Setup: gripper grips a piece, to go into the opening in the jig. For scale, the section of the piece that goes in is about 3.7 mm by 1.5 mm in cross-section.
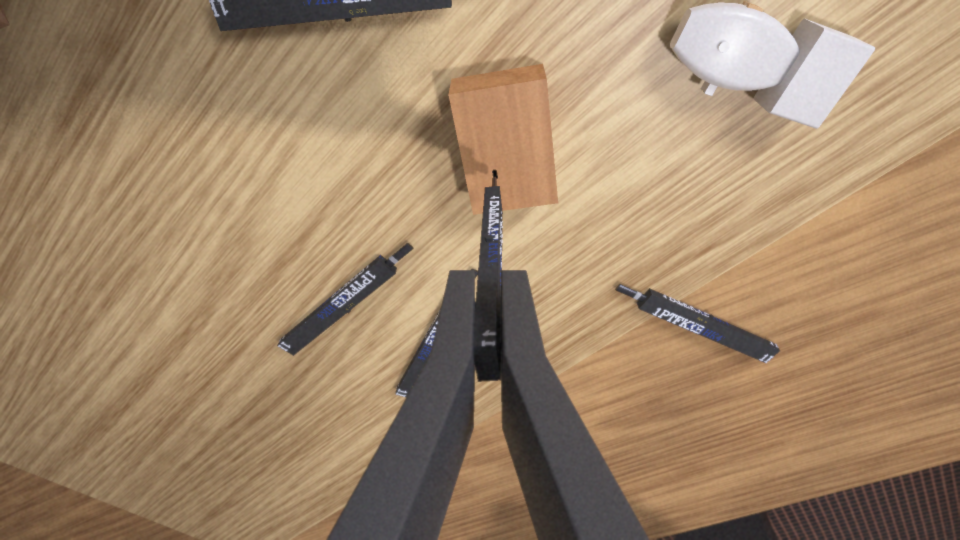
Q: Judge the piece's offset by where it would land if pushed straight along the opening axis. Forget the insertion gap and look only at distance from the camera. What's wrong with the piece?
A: Too close to the camera.
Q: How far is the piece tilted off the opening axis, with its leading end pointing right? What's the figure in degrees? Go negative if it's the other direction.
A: +1.3
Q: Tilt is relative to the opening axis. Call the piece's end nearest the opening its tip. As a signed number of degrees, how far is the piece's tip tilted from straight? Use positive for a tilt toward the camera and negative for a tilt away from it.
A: -3.8°
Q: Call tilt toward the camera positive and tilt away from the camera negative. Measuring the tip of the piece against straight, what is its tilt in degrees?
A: -3.8°
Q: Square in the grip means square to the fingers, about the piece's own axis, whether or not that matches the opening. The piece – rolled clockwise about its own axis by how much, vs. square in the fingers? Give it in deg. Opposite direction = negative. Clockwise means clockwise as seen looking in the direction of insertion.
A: -6.7
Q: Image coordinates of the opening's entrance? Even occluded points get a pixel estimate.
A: (495, 174)
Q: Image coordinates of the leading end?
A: (494, 181)
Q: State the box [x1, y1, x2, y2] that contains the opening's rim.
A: [492, 169, 497, 179]
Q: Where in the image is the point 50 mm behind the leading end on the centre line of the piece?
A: (490, 264)
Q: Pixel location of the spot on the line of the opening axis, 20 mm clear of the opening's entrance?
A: (495, 204)
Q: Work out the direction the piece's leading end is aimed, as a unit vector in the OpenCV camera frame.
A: [0.04, -0.55, 0.84]
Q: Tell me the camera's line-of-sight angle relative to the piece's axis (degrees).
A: 23.9°
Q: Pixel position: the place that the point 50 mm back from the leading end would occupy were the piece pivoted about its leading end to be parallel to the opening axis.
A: (495, 274)
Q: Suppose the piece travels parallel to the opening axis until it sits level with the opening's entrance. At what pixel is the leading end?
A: (494, 171)
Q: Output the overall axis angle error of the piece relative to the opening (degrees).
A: 4.0°
